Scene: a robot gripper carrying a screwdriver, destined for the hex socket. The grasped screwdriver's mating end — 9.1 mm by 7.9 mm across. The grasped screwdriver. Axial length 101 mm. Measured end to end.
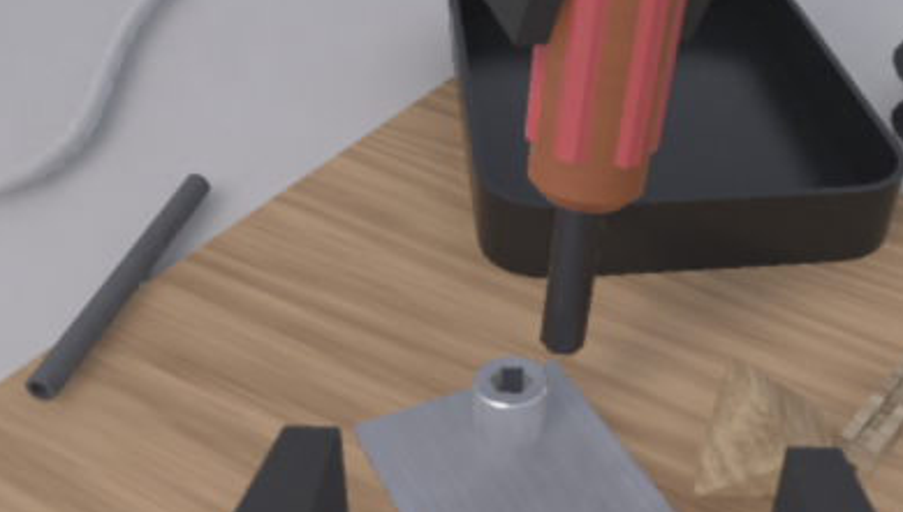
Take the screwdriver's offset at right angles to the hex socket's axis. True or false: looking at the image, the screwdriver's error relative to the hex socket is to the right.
True

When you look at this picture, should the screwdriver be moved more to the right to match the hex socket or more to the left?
left

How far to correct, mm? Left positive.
10.4 mm

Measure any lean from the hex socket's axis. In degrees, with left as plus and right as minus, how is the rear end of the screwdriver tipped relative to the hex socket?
-6°

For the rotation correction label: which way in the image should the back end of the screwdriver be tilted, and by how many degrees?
Left, 6°

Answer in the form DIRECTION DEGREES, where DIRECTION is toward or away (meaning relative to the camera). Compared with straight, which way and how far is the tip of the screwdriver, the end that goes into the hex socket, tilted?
toward 9

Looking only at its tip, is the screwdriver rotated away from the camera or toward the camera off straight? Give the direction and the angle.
Toward the camera, 9°

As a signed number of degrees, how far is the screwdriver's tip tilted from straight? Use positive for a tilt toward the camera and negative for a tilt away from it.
+9°
